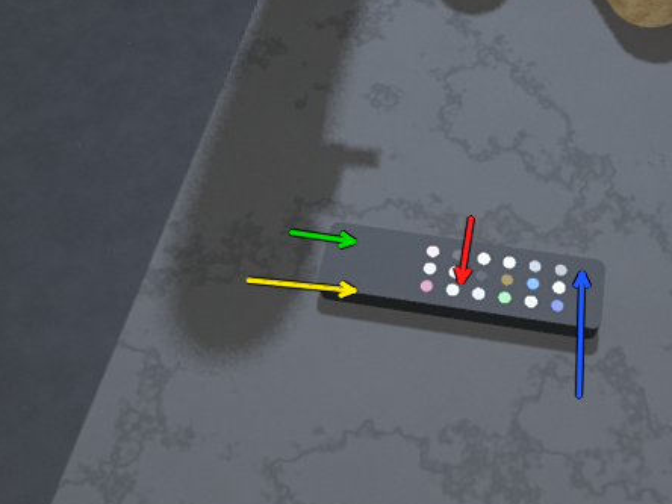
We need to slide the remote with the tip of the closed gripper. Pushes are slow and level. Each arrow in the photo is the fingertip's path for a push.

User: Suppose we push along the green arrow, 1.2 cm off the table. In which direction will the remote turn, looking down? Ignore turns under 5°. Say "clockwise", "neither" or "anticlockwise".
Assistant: neither
